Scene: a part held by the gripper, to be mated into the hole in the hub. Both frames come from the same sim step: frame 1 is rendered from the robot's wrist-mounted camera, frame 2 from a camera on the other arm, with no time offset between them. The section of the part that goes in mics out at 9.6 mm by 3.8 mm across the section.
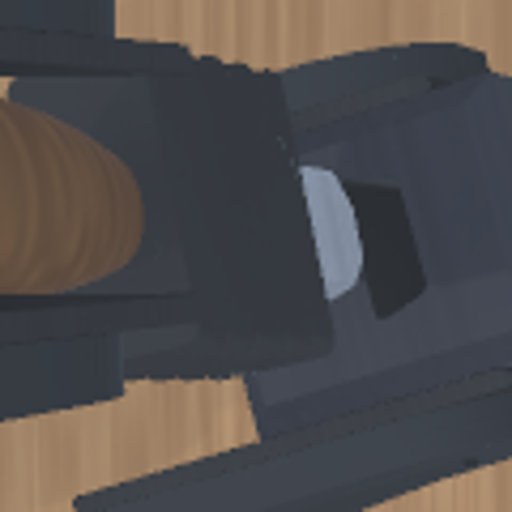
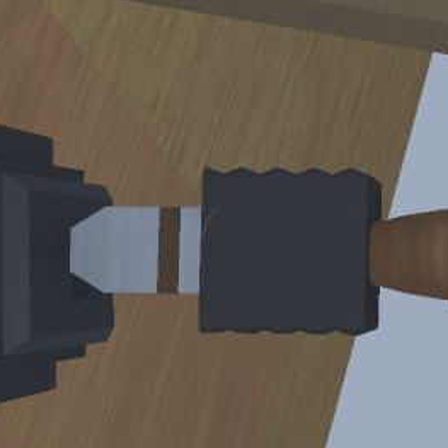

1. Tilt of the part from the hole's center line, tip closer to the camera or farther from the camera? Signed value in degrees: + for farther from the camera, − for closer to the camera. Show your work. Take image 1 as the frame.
Tip at (344, 236)
30 mm back along its center line: (135, 213)
If it were straight, that would be at (114, 211)
The difference has a component of 20.3 px closer to the camera
At about 16.8 px/mm, that's 20.3 / 16.8 = 1.2 mm
Its tail end leans asin(1.2 / 30) = 2° that way, so its tip points farther from the camera
So: 2

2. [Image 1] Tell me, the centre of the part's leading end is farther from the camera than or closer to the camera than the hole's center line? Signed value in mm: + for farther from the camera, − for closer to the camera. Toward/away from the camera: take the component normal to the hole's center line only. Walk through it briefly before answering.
Image 1: tip at (344, 236), hole at (385, 243)
Image 2: tip at (74, 250), hole at (81, 260)
Let g be the gap along the axis, d the offset away from image 1's camera, and s the offset downward in image 1
s ≈ -0.2 mm
In image 1 it looks 2.7 mm out along the axis: 0.4 g + 0.92 d = 2.7
In image 2 it looks -0.8 mm out along the axis: 0.89 g - 0.42 d - 0.18 s = -0.8
Solving: g = 0.4 mm, d = 2.8 mm
So: 2.8
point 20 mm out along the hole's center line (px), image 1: (246, 228)
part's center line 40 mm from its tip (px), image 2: (428, 254)
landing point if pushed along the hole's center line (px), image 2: (70, 250)
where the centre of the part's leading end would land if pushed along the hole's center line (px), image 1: (346, 236)

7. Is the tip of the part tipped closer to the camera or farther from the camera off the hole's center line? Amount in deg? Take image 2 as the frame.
closer, 2 degrees

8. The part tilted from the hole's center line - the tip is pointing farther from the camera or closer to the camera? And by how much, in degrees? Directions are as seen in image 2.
closer, 2 degrees
